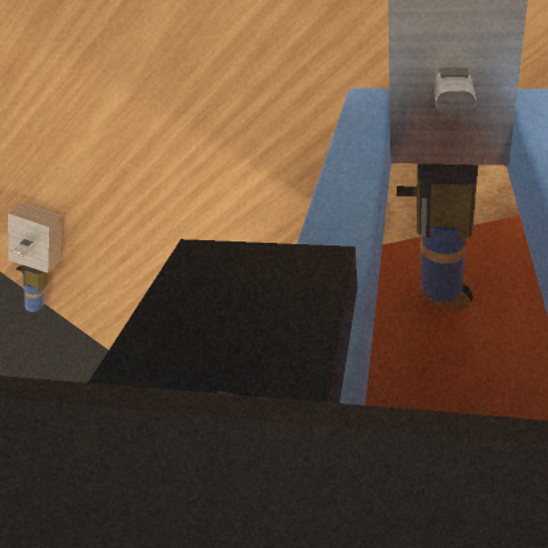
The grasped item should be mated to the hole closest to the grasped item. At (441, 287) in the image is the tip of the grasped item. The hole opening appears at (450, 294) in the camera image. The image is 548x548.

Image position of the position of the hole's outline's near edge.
(449, 311)
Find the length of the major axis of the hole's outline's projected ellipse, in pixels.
45 px
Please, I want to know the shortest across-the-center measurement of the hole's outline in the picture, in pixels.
32 px
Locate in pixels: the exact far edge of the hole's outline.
(450, 279)
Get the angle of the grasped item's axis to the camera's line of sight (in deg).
45 deg
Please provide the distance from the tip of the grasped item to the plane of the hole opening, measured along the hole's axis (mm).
2.9 mm
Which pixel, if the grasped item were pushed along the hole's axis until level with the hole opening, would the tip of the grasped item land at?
(440, 295)
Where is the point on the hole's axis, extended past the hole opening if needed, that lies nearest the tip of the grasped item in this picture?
(450, 286)
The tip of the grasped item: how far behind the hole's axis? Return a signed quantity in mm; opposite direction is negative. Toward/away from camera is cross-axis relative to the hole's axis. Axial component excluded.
-0.7
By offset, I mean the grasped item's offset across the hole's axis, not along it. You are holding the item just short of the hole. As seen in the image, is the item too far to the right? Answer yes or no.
No
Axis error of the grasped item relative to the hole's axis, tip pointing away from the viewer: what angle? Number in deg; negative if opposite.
2
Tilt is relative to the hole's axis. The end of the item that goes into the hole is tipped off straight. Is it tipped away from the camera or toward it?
away
